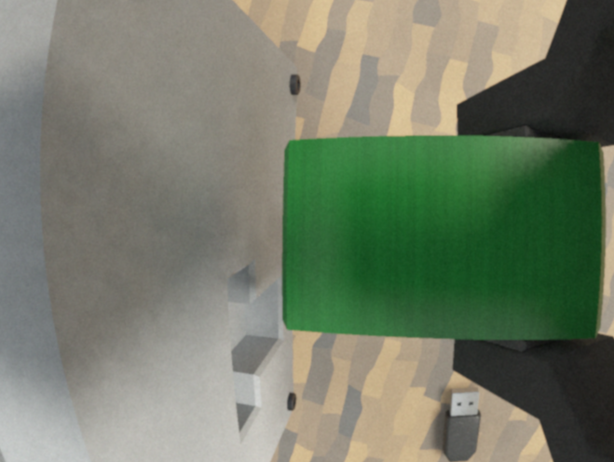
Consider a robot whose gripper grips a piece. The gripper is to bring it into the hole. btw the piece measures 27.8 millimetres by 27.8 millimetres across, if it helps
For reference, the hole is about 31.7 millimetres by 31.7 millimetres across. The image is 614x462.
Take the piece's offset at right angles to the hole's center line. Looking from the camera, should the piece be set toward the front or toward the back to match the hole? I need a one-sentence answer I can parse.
It should be set toward the back.
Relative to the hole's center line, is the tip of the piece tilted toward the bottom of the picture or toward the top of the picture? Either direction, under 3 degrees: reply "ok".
ok
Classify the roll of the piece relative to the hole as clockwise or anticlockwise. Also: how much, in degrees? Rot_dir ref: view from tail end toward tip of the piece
9 degrees clockwise
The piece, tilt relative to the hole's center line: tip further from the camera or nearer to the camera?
further
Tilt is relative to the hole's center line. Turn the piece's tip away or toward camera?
toward
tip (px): [308, 235]
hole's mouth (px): [262, 333]
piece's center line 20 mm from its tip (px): [421, 236]
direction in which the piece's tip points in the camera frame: [-0.98, -0.02, 0.19]
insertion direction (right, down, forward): [-0.99, -0.06, 0.09]
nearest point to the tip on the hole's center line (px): [312, 339]
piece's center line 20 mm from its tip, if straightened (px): [421, 241]
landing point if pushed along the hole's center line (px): [250, 232]
